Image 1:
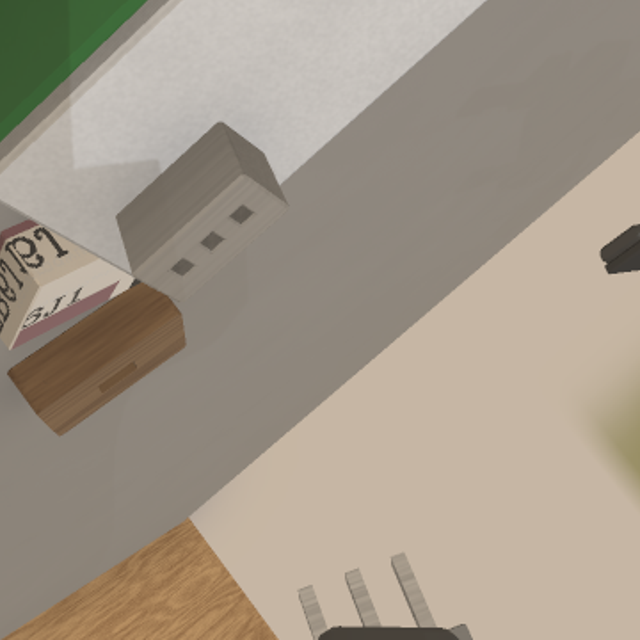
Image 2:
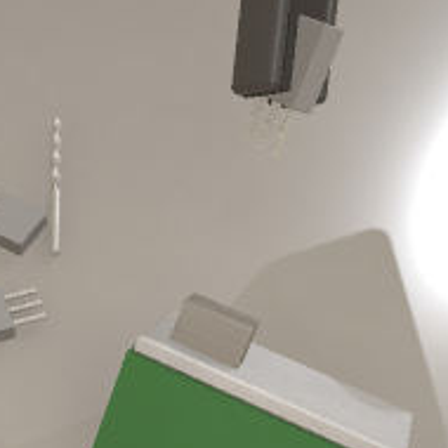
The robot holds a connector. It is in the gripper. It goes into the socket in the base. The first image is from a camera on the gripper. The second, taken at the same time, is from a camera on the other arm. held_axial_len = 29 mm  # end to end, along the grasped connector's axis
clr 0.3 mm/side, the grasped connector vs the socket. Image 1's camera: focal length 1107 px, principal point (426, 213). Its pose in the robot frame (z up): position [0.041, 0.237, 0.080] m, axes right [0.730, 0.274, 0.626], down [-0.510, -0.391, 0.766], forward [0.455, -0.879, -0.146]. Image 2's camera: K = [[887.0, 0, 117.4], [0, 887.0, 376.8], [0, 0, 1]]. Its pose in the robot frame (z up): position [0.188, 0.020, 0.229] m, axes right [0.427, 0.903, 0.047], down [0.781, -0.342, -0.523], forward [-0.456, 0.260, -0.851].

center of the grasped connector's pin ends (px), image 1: (352, 574)
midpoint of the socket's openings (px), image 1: (212, 242)
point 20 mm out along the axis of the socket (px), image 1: (256, 358)
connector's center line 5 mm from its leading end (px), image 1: (368, 615)
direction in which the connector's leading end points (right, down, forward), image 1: [-0.38, -0.62, 0.69]
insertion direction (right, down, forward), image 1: [-0.38, -0.62, 0.69]
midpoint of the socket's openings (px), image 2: (222, 310)
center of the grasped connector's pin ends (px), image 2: (259, 147)
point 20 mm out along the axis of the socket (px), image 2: (251, 238)
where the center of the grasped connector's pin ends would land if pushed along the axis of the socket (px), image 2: (195, 313)
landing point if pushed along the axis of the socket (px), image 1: (245, 301)
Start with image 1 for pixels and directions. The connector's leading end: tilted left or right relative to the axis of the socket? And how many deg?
0°
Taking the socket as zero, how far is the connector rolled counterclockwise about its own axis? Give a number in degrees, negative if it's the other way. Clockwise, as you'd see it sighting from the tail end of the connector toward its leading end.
-36
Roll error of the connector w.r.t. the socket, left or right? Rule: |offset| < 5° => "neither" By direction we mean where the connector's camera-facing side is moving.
right
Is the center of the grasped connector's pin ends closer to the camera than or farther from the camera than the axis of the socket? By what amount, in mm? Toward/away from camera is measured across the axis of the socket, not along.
12 mm farther
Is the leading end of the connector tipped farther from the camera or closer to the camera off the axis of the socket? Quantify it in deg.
0°
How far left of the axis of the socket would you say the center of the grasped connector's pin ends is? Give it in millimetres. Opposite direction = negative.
-1
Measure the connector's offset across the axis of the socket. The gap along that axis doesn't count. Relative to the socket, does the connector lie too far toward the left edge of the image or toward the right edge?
It lies too far toward the right edge.
